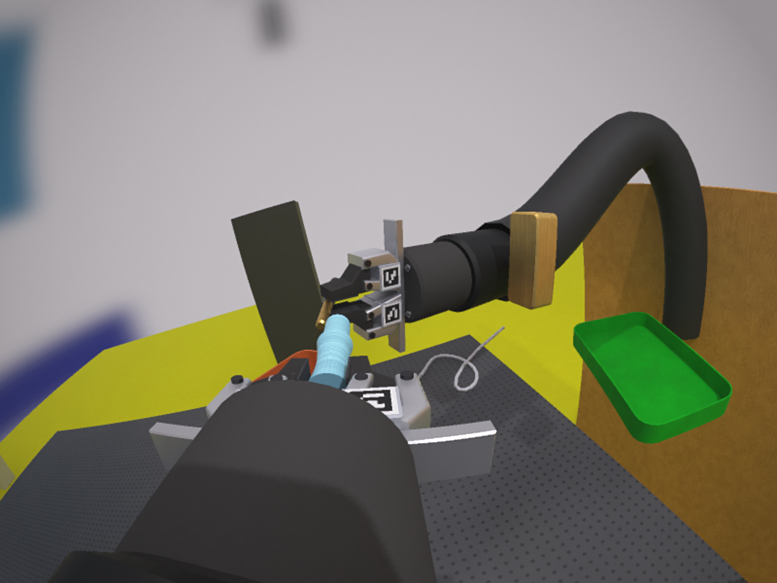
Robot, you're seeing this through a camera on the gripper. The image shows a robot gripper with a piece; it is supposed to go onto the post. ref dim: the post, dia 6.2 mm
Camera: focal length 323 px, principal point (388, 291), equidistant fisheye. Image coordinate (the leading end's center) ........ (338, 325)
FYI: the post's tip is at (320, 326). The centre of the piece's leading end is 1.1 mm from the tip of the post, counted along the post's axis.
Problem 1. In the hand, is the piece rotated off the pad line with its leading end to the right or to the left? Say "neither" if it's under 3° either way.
neither
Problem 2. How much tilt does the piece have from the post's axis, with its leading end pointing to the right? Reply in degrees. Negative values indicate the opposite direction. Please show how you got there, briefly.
Leading end at (338, 325)
50 mm back along its center line: (329, 380)
If it were straight, that would be at (327, 376)
The difference has a component of 3.4 px to the right
At about 2.44 px/mm, that's 3.4 / 2.44 = 1.4 mm
Its back end leans asin(1.4 / 50) = 2° that way, so its leading end points to the left
So: -2
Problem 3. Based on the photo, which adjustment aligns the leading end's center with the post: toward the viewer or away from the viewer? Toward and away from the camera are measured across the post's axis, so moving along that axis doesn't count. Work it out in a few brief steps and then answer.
Leading end at (338, 325), post at (320, 326)
Gap along the axis ≈ 1.1 mm
Pushed straight on, it lands at (338, 324)
Its miss has a component of 5.9 px toward the viewer
Scale that way ≈ 1.64 px/mm
Offset = 5.9 / 1.64 = 3.6 mm
So: away
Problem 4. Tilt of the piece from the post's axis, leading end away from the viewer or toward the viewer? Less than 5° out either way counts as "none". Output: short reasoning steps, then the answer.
If it were straight, the piece would be seen about 25° from end-on
It's seen about 27° from end-on
Its back end leans 27 - 25 = 2° away from the viewer, so its leading end points toward the viewer
So: none
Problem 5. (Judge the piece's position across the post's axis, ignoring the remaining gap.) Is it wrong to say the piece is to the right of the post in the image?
No
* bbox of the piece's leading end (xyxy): [325, 314, 350, 336]
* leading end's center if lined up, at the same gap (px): (320, 326)
